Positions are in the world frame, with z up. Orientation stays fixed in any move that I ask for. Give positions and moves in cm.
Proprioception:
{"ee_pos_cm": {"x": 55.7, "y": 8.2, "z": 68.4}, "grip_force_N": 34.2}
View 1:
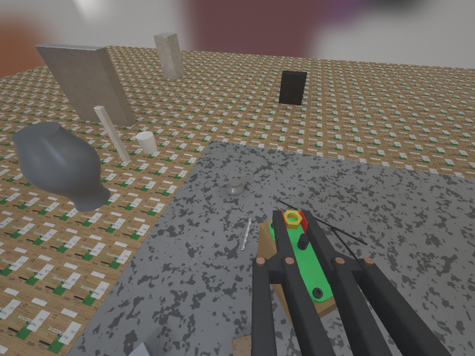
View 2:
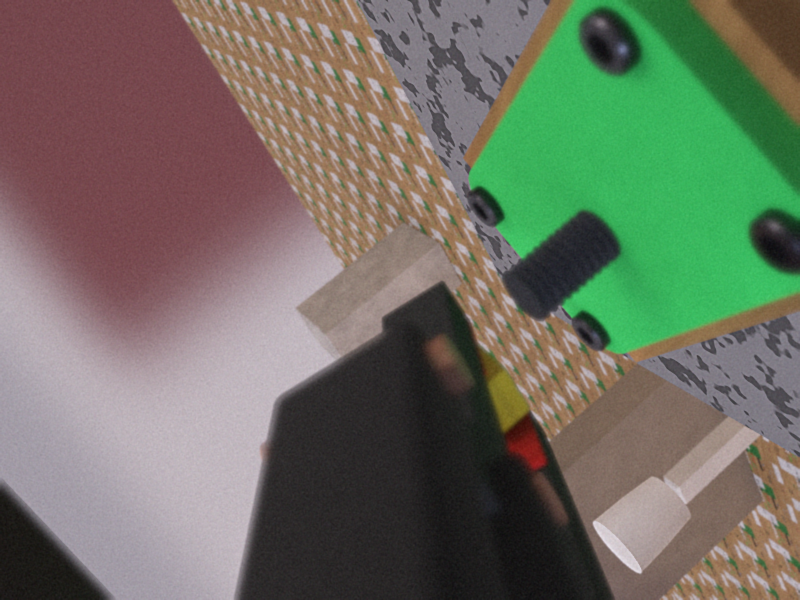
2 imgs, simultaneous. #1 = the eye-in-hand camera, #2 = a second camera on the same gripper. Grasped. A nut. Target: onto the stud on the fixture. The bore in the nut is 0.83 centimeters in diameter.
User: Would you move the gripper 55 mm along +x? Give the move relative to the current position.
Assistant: {"x": 5.5, "y": 0.0, "z": 0.0}
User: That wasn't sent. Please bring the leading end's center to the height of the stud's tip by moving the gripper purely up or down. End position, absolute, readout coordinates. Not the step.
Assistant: {"x": 55.7, "y": 8.2, "z": 67.8}
